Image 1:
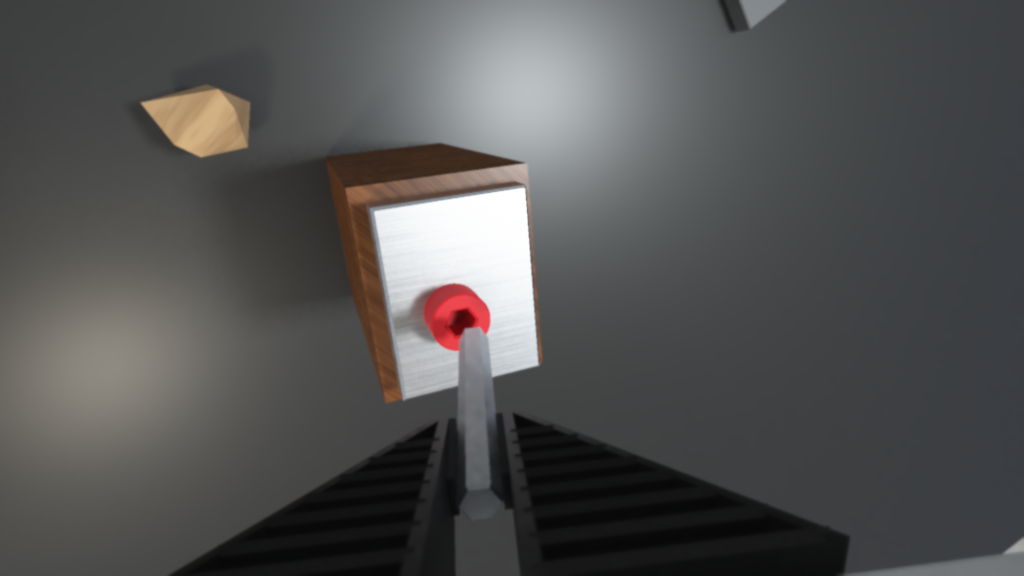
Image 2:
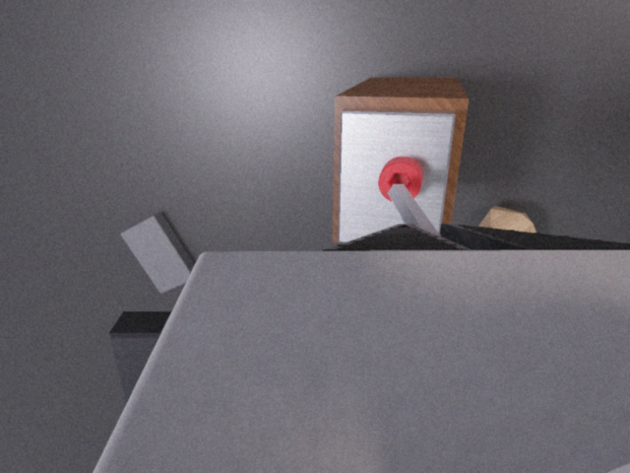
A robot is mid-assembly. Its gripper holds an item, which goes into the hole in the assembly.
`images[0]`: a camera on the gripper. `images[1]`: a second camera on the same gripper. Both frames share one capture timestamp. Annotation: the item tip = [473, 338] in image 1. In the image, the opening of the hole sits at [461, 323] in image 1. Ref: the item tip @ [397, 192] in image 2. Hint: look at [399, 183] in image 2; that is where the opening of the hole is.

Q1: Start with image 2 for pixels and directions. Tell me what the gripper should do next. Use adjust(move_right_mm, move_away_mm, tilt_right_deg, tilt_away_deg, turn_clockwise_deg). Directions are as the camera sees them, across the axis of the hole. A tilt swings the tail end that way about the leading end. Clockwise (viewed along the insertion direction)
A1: adjust(-0.1, 0.0, -15, 3, 0)
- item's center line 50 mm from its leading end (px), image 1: [480, 498]
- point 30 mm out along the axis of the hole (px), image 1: [506, 379]
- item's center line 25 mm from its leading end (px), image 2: [416, 222]
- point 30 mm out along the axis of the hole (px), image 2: [390, 215]
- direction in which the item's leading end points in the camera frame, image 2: [-0.01, -0.42, 0.91]
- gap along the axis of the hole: 9.8 mm
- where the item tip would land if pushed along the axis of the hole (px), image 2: [400, 183]
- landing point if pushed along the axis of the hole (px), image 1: [461, 323]
